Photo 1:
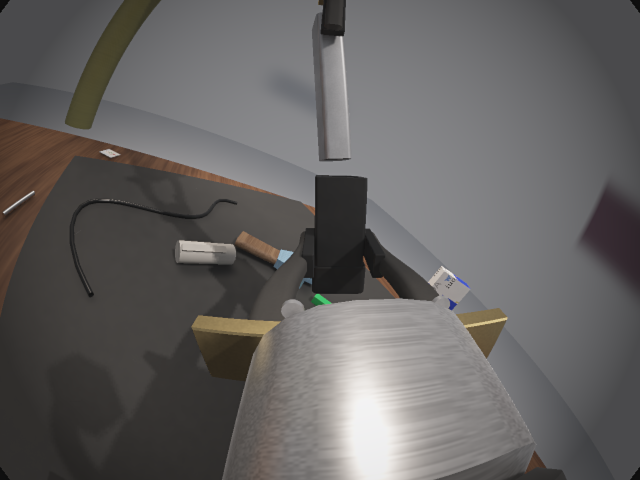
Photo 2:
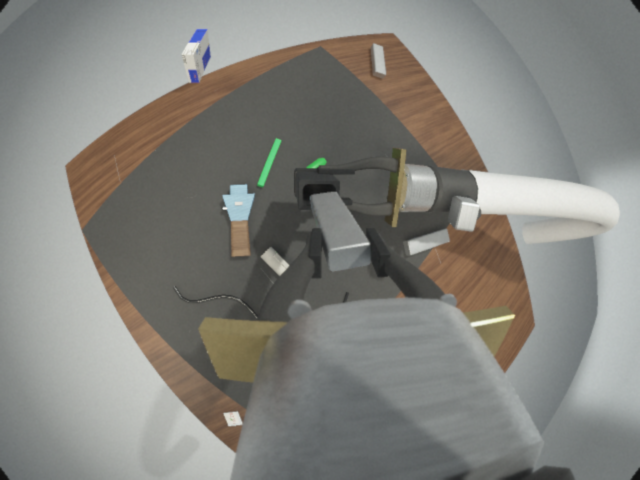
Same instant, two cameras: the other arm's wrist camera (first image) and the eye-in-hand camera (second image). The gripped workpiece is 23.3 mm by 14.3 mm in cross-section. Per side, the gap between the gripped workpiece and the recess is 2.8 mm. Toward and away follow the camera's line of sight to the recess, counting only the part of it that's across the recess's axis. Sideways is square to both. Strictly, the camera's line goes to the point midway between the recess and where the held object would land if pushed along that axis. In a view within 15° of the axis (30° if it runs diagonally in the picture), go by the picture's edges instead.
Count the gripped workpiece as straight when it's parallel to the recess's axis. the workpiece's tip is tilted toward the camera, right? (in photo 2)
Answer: yes

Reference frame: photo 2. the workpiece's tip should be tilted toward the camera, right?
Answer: no

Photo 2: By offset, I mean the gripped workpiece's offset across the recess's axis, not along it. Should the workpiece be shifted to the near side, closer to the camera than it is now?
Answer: Yes

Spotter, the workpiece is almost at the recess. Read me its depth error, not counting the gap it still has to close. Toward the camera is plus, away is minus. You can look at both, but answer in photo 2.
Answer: -4 mm

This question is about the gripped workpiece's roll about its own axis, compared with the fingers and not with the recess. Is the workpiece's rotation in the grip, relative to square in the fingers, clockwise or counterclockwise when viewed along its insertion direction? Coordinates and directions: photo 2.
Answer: Counterclockwise

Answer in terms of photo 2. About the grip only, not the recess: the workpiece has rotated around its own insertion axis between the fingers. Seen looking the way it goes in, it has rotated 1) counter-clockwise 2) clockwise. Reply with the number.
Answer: 1

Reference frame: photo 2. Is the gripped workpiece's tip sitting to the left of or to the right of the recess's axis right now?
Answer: Right

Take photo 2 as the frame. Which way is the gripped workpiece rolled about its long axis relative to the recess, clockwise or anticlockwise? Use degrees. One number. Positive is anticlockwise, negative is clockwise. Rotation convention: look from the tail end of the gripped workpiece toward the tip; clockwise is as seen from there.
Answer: 8.8

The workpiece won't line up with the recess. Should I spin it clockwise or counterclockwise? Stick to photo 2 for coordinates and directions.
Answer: Spin it 8.8° clockwise.

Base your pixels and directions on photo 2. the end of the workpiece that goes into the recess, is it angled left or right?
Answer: right

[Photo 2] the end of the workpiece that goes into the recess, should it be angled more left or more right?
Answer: left
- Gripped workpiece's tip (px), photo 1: [334, 160]
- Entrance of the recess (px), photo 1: [338, 176]
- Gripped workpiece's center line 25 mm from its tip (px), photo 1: [332, 116]
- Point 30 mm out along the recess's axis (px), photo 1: [339, 124]
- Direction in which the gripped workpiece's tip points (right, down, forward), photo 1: [0.05, 0.96, 0.28]
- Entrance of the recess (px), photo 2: [319, 195]
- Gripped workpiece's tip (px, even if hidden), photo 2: [324, 201]
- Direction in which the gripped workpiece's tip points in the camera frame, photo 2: [-0.13, -0.47, 0.87]
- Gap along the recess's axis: 9 mm
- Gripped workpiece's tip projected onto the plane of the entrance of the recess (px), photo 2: [322, 198]
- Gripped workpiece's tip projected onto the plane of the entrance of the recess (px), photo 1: [334, 176]
